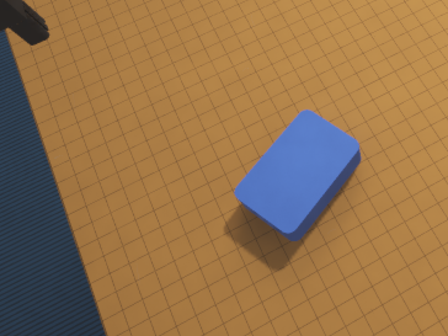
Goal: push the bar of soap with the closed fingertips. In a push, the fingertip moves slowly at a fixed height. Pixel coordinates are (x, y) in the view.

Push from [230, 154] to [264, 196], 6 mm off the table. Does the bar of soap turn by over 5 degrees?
Yes.
